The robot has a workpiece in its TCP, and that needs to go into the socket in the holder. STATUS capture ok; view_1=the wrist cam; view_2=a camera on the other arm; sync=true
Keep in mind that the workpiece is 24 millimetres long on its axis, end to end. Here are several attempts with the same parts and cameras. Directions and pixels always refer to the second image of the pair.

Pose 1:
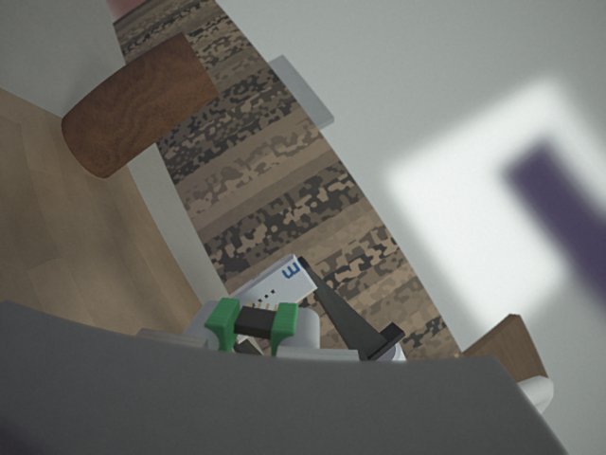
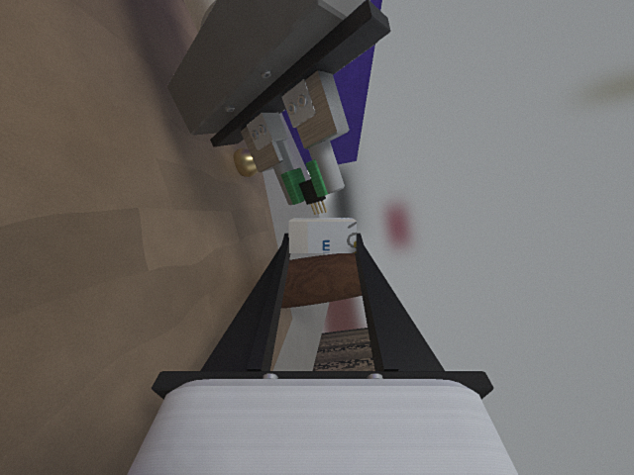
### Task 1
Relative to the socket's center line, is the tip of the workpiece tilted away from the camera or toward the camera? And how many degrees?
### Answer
away, 7.3°
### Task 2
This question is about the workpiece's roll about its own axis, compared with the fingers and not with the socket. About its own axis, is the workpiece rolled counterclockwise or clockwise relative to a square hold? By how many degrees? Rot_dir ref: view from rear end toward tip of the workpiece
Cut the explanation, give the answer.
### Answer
clockwise, 5.5°
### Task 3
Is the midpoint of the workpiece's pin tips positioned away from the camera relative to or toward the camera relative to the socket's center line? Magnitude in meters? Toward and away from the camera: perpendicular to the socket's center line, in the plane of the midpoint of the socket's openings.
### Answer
toward, 0.0017 m
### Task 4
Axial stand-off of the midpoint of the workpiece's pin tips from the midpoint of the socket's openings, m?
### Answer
0.0034 m

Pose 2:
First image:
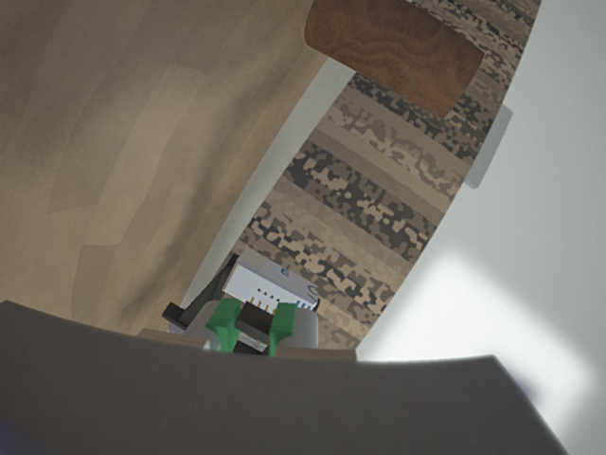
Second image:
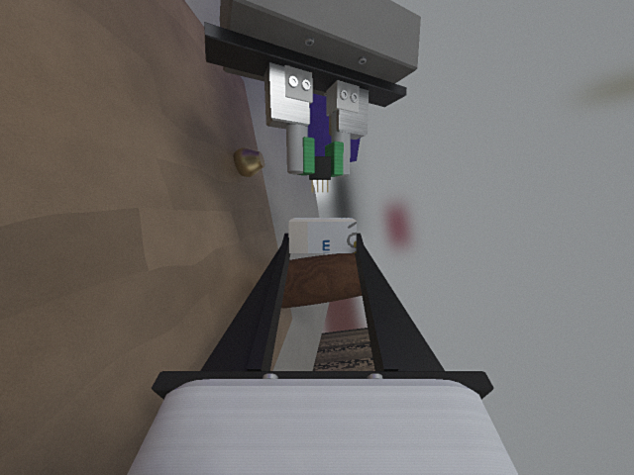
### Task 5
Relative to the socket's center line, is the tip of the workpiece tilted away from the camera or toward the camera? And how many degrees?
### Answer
0.0°
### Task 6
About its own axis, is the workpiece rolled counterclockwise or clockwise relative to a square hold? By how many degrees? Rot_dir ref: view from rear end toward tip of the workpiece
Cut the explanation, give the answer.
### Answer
clockwise, 27.1°
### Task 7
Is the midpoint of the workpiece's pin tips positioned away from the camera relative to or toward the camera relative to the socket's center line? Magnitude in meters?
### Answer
away, 0.0040 m
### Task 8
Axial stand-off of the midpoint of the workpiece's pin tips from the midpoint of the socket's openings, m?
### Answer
0.0179 m

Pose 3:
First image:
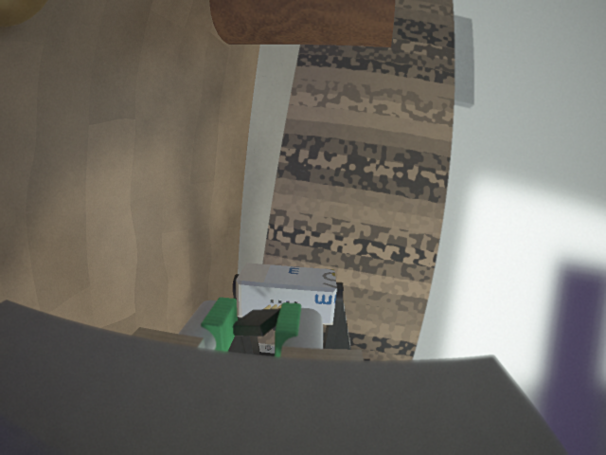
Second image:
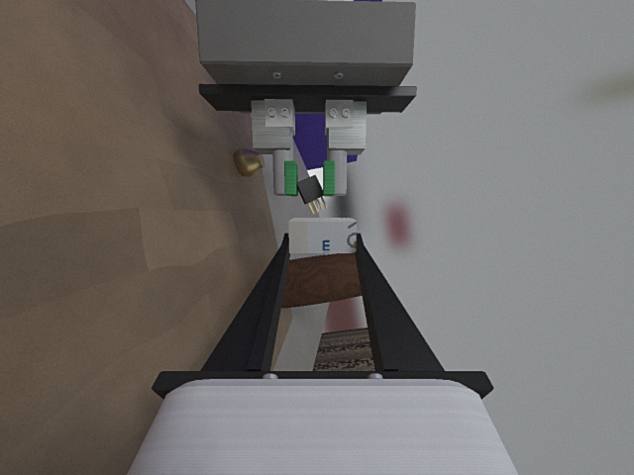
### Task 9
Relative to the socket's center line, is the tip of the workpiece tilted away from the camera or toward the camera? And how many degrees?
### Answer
away, 1.2°
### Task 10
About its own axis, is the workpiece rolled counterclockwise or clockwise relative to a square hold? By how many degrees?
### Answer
counterclockwise, 21.1°
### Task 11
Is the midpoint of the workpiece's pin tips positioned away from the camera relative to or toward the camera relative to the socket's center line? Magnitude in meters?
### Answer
away, 0.0012 m
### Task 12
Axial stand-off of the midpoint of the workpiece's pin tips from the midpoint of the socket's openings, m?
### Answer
0.0051 m
